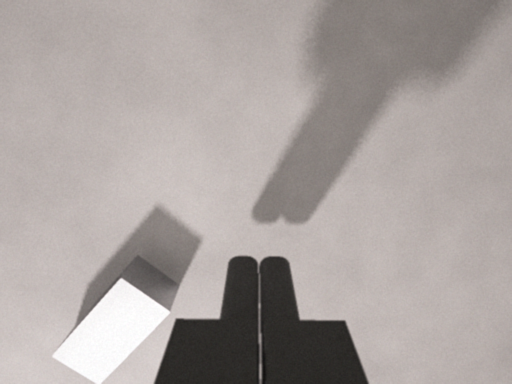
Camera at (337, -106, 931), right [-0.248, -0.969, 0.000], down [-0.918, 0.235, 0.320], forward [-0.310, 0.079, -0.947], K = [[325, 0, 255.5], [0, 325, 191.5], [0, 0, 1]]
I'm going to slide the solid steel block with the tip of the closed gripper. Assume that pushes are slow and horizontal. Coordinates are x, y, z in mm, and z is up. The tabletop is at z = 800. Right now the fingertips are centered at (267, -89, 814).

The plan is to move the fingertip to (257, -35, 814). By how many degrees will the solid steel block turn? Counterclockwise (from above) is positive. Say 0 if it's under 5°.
0
